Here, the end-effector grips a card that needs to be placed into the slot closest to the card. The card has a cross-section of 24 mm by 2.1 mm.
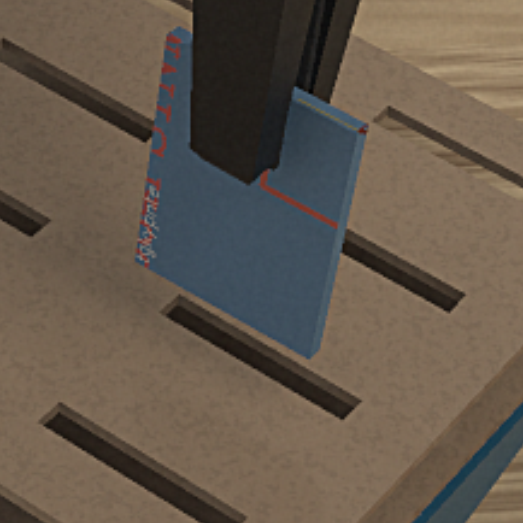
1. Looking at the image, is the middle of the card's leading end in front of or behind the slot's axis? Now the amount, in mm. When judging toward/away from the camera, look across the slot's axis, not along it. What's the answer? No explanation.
in front, 3 mm
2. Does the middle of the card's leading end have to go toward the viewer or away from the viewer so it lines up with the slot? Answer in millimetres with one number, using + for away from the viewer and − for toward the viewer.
+3
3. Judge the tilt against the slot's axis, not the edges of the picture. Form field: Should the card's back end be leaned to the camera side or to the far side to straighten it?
The back end should be leaned 3° to the camera side.
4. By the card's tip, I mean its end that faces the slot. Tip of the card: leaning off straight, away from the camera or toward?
Toward
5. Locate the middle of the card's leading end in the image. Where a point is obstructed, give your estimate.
(225, 306)
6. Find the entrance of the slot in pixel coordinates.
(259, 356)
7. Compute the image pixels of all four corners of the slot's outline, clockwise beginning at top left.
(158, 312), (179, 294), (362, 400), (342, 420)
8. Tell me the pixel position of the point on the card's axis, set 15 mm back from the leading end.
(243, 204)
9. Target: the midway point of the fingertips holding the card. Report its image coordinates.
(256, 144)
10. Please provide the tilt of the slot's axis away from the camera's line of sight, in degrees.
45 deg
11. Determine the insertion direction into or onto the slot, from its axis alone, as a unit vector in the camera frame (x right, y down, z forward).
[-0.09, 0.67, 0.74]
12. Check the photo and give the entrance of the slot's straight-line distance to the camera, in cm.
29.0 cm
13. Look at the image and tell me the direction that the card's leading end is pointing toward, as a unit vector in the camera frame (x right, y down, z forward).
[-0.10, 0.70, 0.71]
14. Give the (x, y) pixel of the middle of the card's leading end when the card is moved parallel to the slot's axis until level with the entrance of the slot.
(215, 367)
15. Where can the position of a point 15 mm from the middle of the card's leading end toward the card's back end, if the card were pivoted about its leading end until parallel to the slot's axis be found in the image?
(242, 208)
